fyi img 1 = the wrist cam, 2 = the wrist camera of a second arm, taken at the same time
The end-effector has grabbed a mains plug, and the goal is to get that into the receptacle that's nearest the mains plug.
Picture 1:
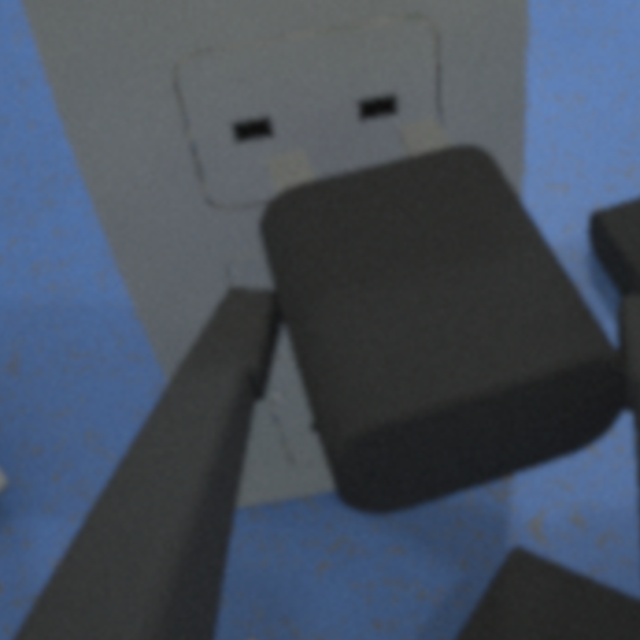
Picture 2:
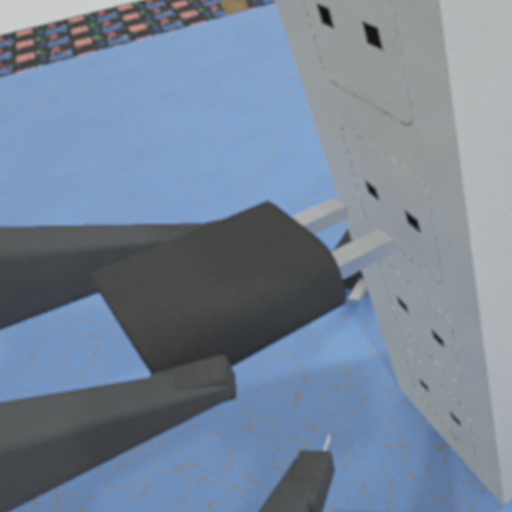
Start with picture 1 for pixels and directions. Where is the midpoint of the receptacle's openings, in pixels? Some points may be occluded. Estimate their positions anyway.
[315, 118]
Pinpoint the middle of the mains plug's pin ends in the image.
[352, 145]
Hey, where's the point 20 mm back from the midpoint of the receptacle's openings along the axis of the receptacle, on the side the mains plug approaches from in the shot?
[333, 198]
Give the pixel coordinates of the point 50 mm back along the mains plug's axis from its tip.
[455, 375]
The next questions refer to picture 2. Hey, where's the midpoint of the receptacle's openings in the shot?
[391, 205]
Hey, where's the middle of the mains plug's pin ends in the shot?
[364, 222]
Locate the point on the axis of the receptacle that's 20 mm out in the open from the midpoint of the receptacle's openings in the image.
[329, 236]
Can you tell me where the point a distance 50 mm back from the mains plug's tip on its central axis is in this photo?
[178, 312]
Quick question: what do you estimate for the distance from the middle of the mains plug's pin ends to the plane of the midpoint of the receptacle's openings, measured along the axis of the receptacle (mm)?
11.0 mm
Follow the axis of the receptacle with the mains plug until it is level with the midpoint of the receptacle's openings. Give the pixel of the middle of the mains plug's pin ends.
[399, 205]
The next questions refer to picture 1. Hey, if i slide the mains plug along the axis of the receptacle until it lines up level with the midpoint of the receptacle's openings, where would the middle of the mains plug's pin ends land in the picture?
[341, 103]
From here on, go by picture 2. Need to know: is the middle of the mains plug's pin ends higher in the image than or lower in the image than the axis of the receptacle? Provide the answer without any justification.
Lower
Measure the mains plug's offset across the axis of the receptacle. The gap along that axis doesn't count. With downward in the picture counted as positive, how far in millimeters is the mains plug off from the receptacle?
+0.9 mm
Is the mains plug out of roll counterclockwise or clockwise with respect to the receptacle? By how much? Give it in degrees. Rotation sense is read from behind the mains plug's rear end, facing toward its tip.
0 deg
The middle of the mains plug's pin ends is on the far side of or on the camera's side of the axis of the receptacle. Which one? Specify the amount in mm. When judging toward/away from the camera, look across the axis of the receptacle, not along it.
Camera's side, 5.3 mm
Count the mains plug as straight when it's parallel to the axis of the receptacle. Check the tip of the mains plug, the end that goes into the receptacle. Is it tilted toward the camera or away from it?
Away from it
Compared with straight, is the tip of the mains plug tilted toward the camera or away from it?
The tip is tilted 7° away from the camera.
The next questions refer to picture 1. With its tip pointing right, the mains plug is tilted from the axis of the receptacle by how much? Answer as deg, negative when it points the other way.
-5
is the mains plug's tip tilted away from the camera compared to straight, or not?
yes
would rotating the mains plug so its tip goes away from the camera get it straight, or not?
no
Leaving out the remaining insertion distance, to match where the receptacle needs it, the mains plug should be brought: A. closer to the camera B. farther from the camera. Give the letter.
B
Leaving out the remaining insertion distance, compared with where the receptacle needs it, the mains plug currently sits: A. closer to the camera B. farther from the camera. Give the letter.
A
